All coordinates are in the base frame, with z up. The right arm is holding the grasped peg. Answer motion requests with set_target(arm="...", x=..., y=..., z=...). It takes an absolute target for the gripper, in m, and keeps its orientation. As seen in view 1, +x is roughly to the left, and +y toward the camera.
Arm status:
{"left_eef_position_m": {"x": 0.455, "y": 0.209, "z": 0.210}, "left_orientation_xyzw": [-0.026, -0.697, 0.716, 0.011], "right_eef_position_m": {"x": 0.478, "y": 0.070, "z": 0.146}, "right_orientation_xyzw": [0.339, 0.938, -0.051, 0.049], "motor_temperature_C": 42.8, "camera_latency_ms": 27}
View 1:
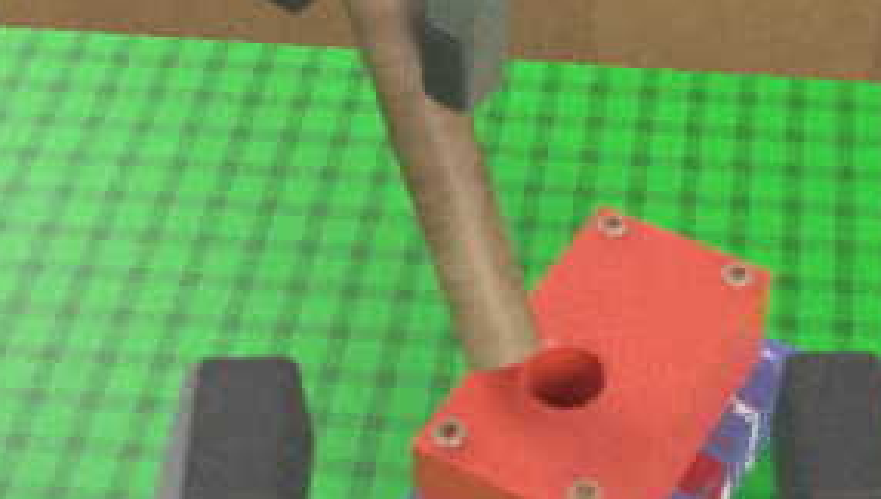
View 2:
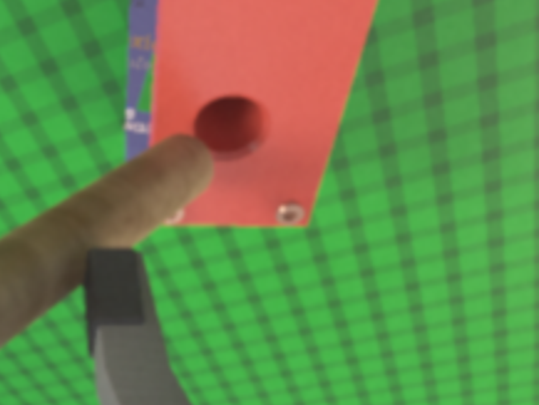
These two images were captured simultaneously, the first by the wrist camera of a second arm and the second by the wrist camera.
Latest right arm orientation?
[0.339, 0.938, -0.051, 0.049]
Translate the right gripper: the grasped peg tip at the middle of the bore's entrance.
set_target(arm="right", x=0.466, y=0.070, z=0.140)
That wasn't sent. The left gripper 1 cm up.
set_target(arm="left", x=0.455, y=0.209, z=0.220)
